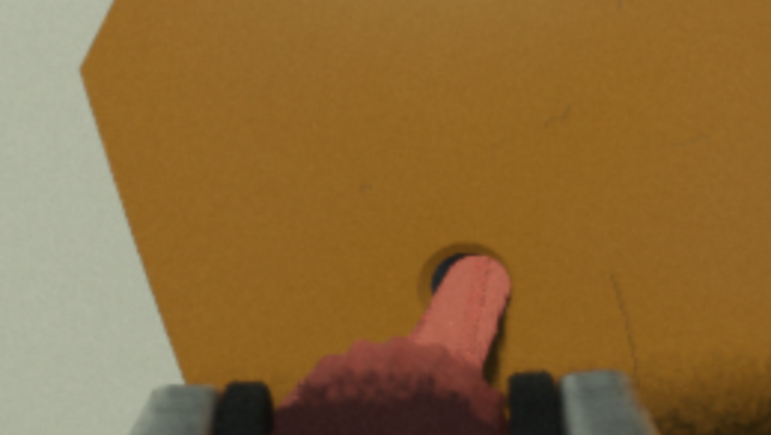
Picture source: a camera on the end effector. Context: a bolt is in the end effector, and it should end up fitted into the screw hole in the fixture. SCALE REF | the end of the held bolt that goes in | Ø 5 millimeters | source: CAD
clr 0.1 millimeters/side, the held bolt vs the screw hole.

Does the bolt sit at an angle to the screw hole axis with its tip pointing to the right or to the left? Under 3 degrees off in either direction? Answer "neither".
right
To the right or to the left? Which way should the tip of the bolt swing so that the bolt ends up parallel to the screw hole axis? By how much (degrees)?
left, 7 degrees
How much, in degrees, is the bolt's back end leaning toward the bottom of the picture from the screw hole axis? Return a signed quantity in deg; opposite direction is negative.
5
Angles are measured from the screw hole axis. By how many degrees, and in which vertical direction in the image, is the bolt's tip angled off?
5° up
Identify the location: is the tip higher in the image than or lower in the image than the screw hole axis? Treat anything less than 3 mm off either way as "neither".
neither
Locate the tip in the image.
[478, 284]
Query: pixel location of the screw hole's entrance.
[465, 287]
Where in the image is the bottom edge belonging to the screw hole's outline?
[465, 320]
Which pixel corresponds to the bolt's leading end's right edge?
[510, 285]
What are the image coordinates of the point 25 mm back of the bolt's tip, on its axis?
[420, 401]
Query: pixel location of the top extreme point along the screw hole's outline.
[465, 254]
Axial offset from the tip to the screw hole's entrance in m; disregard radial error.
Hard to tell when looking along the axis: roughly 0.0000 to 0.0030 m. A side view would settle it.
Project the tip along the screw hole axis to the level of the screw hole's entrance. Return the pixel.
[478, 283]
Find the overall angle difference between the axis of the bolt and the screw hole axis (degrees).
9 degrees
